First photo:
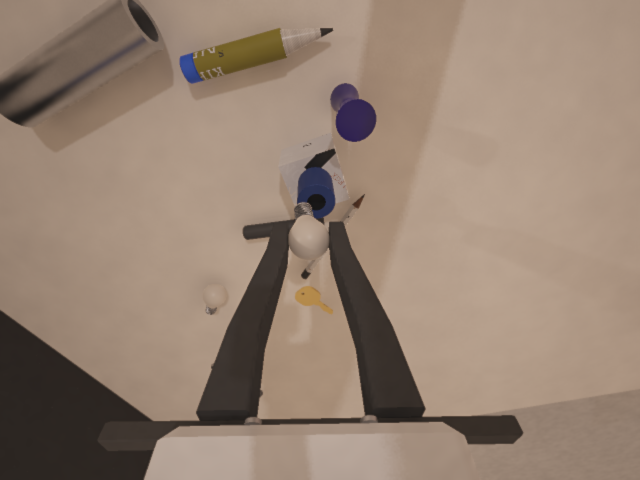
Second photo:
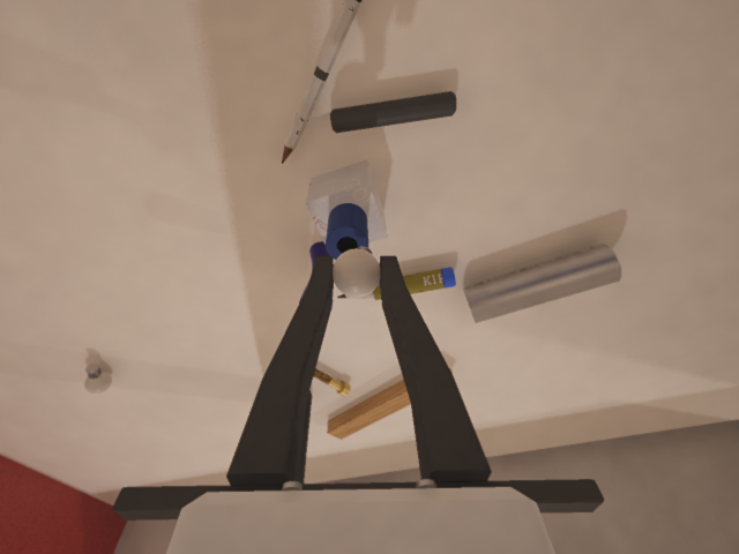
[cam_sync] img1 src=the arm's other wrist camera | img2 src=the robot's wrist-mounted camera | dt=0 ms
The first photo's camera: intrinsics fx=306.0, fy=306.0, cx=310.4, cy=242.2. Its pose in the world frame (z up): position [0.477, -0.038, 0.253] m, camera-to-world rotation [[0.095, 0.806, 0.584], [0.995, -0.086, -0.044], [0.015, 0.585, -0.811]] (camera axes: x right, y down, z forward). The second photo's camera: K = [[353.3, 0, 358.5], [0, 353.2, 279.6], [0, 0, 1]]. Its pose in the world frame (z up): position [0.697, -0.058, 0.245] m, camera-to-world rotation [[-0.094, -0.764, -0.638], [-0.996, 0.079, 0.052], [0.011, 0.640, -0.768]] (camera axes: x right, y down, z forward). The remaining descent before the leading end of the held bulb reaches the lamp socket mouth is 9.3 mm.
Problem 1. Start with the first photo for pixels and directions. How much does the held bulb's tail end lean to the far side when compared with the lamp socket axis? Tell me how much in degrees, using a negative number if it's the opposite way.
16

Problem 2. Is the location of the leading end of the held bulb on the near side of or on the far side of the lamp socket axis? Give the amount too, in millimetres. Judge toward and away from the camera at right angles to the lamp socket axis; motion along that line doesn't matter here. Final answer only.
0.8 mm to the near side

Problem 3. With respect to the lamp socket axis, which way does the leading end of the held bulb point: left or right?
Left

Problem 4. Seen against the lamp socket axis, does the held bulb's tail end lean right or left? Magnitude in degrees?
8° right
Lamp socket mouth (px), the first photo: (316, 202)
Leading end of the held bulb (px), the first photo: (302, 208)
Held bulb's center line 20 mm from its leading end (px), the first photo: (307, 231)
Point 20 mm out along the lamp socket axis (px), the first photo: (317, 217)
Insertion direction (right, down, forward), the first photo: [-0.01, -0.59, 0.81]
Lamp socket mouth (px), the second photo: (347, 245)
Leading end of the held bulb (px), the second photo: (362, 255)
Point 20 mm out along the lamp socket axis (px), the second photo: (346, 265)
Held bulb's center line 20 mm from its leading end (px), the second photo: (358, 268)
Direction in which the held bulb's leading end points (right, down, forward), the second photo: [0.13, -0.41, 0.90]
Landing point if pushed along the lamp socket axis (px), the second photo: (362, 246)
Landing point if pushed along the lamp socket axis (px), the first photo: (302, 201)
